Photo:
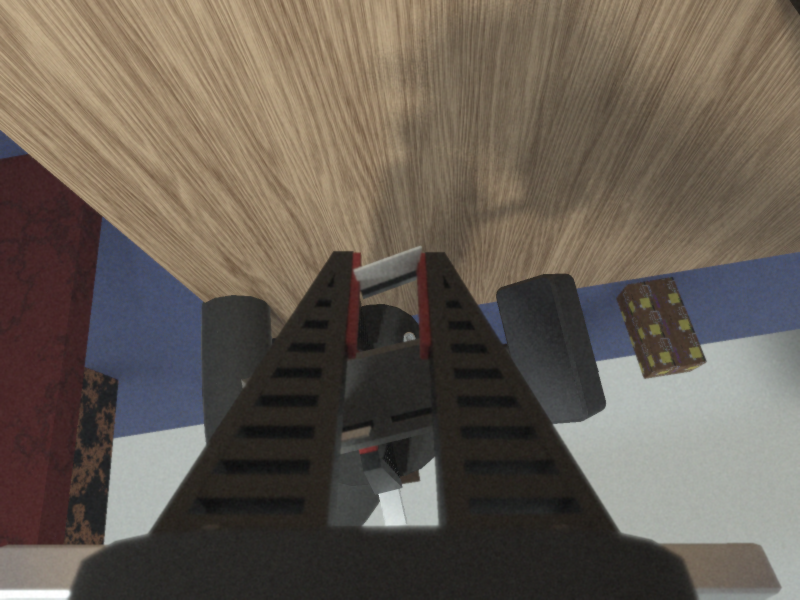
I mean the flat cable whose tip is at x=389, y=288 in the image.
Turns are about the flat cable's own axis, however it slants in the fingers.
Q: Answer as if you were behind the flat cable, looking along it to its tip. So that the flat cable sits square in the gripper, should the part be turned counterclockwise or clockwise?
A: clockwise
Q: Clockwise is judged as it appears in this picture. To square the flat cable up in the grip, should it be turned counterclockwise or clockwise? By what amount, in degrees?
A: clockwise, 21 deg
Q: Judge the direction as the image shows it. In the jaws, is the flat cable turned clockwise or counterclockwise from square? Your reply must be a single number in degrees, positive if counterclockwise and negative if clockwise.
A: 21
